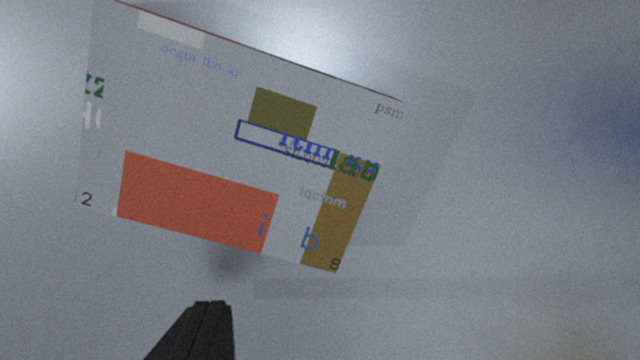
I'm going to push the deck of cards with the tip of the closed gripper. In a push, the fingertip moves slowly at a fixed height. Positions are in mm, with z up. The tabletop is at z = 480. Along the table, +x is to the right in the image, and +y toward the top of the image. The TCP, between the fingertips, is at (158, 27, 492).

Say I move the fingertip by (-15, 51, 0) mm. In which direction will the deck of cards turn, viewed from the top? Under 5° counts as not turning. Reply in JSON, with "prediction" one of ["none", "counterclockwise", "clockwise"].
{"prediction": "clockwise"}

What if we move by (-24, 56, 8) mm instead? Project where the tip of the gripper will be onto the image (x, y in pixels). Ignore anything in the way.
(97, 179)
